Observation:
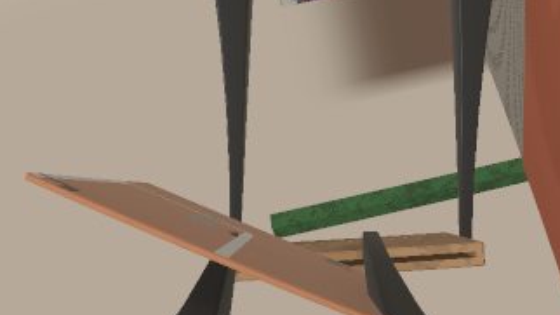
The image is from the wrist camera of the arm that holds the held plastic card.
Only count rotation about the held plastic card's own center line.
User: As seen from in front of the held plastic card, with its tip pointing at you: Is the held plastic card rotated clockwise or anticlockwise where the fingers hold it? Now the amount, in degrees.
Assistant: 22.5 degrees anticlockwise
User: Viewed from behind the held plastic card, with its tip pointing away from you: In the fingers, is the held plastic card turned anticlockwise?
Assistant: No
